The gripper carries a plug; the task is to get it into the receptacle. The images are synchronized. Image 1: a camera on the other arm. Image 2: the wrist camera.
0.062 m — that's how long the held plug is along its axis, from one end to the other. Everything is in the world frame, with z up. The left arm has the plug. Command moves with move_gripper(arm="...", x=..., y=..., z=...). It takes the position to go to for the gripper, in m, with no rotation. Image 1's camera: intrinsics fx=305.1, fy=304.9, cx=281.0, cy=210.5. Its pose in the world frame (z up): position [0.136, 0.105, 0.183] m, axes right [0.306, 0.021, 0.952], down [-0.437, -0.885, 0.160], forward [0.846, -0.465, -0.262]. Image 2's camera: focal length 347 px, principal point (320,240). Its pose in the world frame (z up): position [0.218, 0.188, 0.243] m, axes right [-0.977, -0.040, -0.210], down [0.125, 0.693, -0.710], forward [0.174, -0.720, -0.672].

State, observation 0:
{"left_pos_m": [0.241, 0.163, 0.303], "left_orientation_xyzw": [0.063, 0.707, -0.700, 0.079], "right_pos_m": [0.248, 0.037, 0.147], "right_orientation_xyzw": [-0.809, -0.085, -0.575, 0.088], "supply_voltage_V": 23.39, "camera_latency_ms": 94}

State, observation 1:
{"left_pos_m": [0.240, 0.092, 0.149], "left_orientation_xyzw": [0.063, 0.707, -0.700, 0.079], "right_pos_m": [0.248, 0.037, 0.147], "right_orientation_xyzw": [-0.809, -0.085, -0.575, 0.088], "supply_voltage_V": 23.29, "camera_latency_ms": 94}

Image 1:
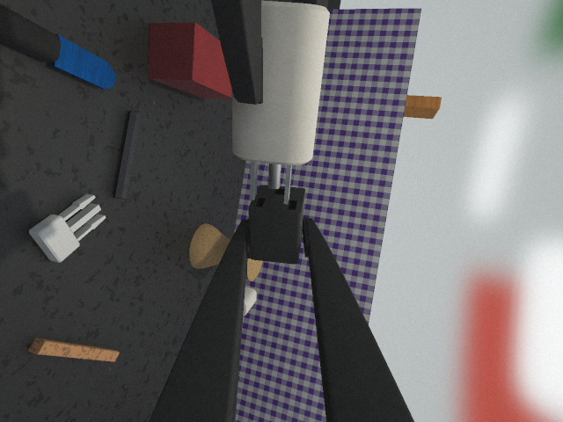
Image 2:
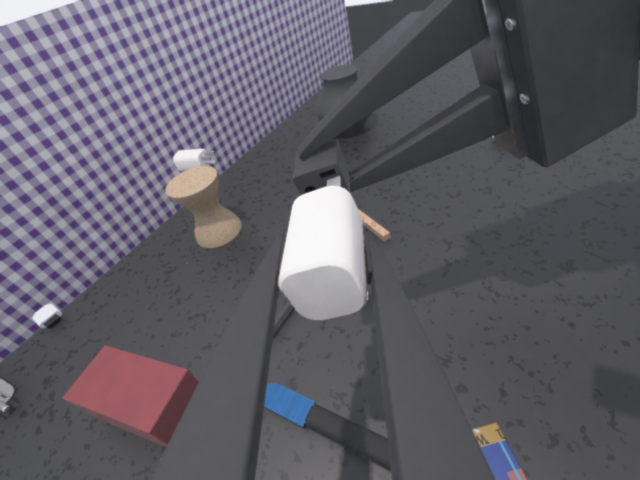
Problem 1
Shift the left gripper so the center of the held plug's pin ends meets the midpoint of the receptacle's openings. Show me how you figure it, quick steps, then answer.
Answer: Now at [0.240, 0.092, 0.149]
Move by [0.003, -0.003, 0.002]
x: 0.240 + 0.003 = 0.243
y: 0.092 - 0.003 = 0.089
z: 0.149 + 0.002 = 0.151
Final answer: move_gripper(arm="left", x=0.243, y=0.089, z=0.151)
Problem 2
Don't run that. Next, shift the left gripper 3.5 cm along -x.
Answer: move_gripper(arm="left", x=0.205, y=0.092, z=0.149)
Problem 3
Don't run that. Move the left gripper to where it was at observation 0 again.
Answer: move_gripper(arm="left", x=0.241, y=0.163, z=0.303)
